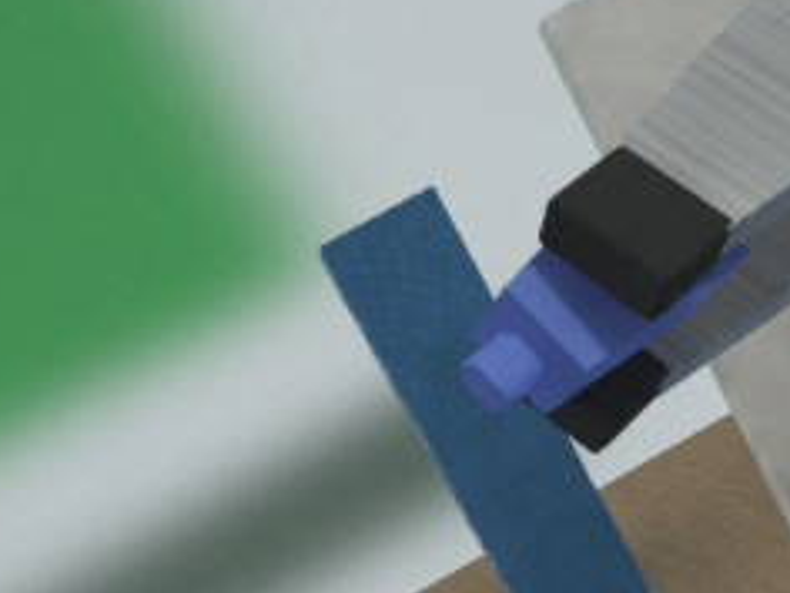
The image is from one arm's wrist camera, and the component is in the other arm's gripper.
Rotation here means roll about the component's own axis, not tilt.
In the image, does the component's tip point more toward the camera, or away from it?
toward

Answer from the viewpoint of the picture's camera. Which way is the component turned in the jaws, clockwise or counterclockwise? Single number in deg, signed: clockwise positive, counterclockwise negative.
15
